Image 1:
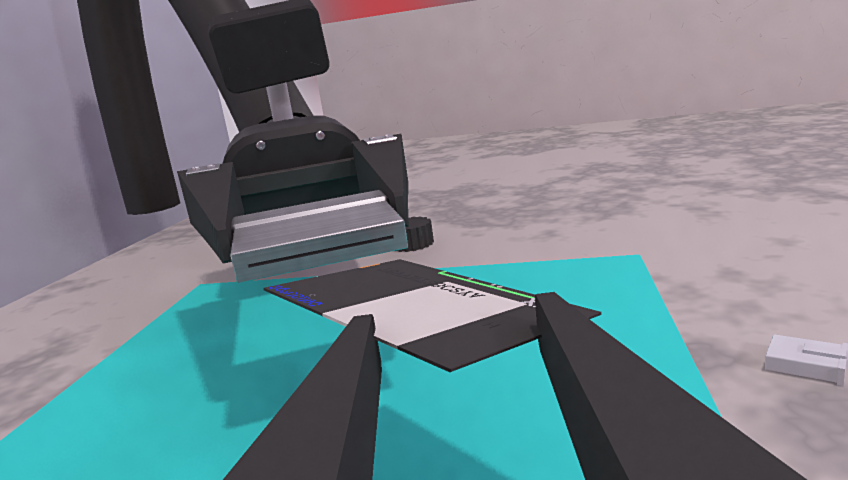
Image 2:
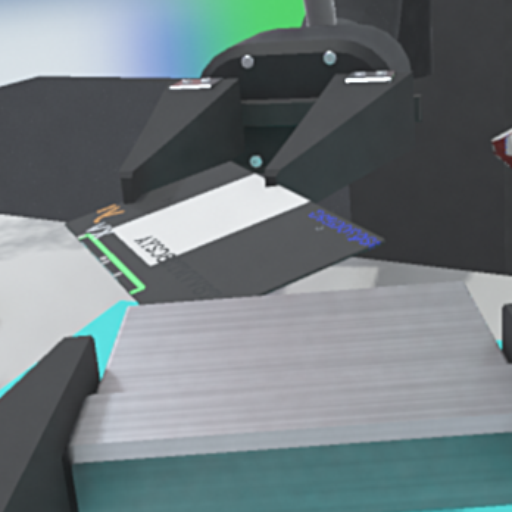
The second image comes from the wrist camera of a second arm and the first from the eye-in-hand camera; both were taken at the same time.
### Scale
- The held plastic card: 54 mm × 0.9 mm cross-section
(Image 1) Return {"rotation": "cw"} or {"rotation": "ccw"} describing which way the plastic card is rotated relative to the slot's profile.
{"rotation": "cw"}
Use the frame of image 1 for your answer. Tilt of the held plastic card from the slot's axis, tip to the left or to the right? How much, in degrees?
26 degrees left
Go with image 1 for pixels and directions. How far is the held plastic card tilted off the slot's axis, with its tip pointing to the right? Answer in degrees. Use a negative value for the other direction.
-26
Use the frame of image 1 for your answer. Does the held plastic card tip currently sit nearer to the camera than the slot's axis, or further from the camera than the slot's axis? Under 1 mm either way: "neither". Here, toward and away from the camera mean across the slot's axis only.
further
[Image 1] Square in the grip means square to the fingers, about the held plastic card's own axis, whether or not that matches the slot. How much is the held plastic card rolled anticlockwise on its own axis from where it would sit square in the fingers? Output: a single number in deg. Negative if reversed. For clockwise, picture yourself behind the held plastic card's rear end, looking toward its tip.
-8
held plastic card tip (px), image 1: [337, 273]
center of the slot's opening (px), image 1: [322, 251]
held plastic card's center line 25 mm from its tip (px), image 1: [380, 287]
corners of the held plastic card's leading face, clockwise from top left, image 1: [267, 286], [396, 259], [396, 262], [267, 289]
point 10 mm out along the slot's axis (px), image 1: [325, 259]
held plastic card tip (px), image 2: [282, 286]
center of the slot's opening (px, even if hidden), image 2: [296, 320]
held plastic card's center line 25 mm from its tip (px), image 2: [234, 252]
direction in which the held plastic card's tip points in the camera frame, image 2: [0.44, 0.24, -0.86]
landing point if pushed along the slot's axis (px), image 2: [284, 330]
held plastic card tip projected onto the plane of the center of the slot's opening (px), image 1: [329, 254]
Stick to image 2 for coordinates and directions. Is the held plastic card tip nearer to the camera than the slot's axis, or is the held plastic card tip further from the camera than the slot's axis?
further
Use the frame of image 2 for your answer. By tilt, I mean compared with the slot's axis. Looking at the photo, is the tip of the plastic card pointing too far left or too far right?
It's pointing too far right.
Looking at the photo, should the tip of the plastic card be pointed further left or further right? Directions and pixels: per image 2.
It should be pointed further left.
